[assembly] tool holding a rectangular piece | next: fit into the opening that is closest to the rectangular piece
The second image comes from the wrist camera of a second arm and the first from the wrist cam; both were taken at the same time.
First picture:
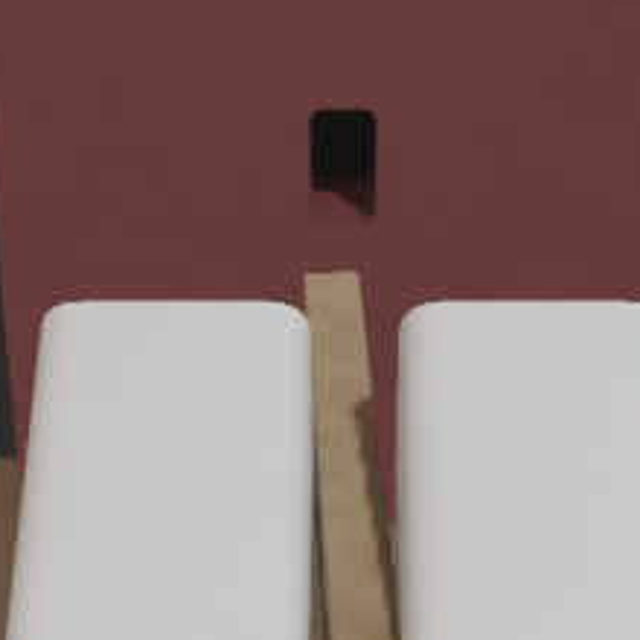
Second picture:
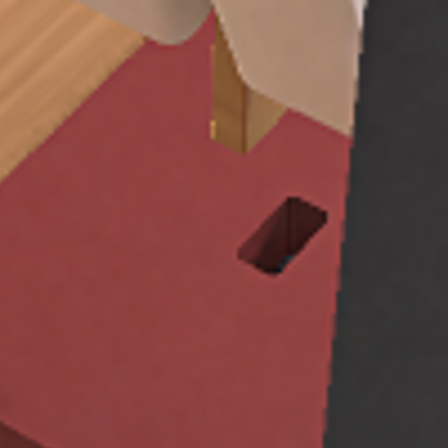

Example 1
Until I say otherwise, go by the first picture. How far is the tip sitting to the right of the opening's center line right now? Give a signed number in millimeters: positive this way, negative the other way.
-1
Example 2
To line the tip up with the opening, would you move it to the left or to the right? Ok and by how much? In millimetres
Right, 1 mm
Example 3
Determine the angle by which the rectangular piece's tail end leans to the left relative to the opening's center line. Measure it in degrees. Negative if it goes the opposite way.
-3
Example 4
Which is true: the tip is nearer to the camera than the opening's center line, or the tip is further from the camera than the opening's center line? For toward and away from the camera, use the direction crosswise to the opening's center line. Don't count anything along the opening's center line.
Further
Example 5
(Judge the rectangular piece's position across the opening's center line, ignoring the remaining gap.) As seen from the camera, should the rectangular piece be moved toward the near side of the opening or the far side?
near
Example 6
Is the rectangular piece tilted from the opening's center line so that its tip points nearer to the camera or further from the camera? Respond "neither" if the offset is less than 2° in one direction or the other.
neither
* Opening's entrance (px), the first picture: (343, 168)
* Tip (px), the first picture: (331, 326)
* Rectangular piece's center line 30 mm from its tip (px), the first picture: (358, 621)
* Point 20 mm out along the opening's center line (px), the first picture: (341, 318)
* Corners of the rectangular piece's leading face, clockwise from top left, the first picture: (302, 273), (358, 272), (358, 377), (304, 379)
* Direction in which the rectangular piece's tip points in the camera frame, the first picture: [-0.05, -0.57, 0.82]
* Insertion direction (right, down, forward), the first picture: [0.00, -0.57, 0.82]
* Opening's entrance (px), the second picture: (283, 235)
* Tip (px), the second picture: (253, 118)
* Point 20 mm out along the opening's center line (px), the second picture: (280, 64)
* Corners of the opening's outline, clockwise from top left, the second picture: (290, 193), (333, 215), (275, 278), (232, 256)
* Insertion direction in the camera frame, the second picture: [-0.04, 0.79, 0.61]
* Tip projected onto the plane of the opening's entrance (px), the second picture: (256, 253)
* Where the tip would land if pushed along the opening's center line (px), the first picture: (333, 207)
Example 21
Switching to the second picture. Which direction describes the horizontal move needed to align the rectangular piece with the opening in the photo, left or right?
Right
